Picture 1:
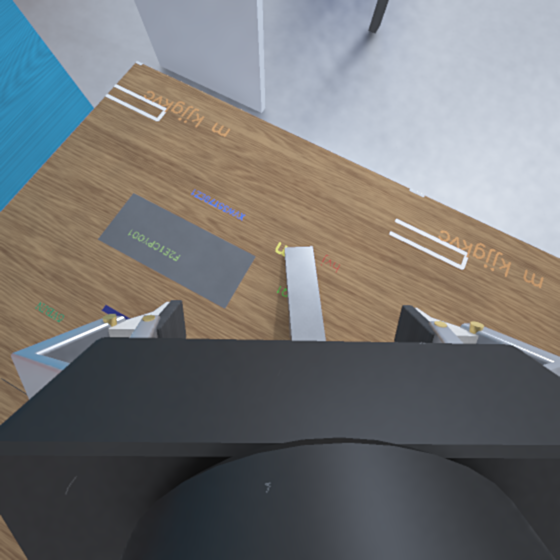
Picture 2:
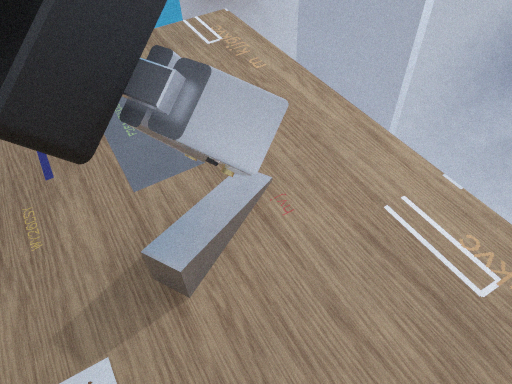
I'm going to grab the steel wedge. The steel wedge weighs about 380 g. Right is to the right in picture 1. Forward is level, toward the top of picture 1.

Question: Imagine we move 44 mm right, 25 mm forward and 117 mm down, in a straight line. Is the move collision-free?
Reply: No

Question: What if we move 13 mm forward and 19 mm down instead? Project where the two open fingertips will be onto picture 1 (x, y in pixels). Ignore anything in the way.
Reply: [197, 299] and [379, 303]

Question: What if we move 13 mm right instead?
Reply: [212, 319] and [424, 323]

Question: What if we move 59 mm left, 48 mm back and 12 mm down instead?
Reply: [58, 422] and [276, 424]

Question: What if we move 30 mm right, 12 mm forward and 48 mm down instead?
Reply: [253, 308] and [403, 311]
